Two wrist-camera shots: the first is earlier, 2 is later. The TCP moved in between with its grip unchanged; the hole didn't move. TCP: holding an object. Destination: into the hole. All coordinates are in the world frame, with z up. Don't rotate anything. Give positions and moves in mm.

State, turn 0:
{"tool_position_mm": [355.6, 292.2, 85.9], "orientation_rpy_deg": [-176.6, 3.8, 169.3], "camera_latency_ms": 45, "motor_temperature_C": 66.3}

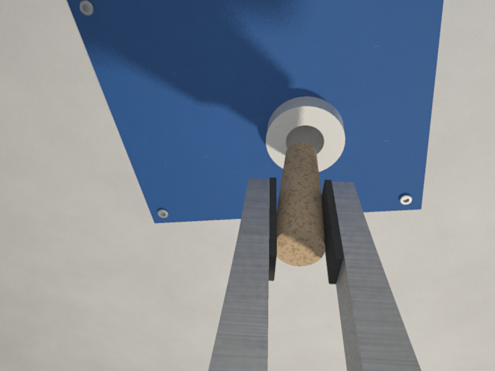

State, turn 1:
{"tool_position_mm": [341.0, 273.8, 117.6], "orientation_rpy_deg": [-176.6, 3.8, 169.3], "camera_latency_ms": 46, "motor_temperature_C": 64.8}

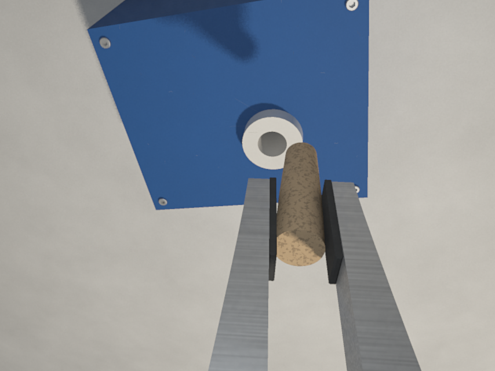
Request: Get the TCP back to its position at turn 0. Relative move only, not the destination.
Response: [14.6, 18.4, -31.7]

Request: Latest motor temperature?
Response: 64.8 C
